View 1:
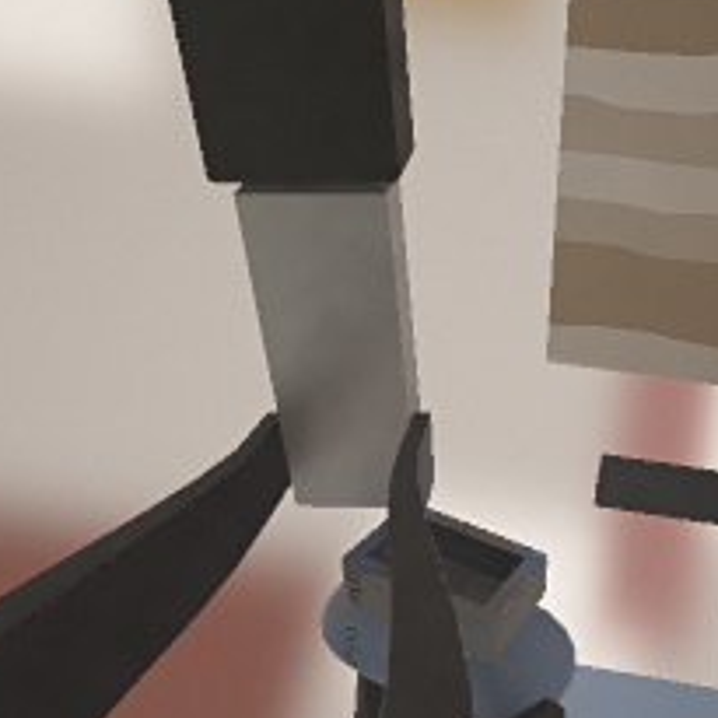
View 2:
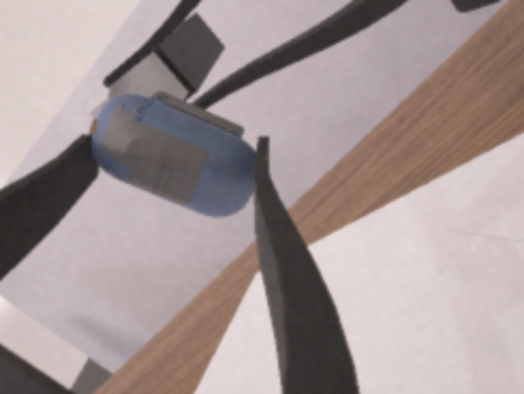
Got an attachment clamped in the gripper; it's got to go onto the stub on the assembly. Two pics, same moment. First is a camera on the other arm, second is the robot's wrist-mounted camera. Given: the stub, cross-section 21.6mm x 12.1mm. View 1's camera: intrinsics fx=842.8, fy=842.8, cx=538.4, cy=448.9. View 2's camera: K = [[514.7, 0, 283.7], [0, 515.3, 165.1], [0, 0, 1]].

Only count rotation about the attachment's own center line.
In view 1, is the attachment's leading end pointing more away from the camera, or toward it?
Toward
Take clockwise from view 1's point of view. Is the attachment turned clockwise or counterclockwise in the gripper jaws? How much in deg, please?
Counterclockwise, 24°
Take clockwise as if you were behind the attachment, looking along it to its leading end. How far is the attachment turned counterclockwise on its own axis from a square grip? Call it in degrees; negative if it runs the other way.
-24
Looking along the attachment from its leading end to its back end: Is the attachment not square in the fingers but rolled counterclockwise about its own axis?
Yes
